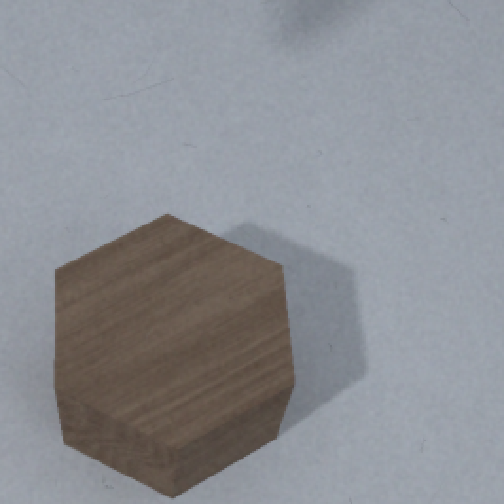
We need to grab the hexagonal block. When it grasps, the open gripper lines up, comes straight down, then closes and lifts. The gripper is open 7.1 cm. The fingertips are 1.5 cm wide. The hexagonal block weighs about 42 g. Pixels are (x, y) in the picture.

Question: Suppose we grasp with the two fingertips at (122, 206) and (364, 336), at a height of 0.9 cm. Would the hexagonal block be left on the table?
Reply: Yes.
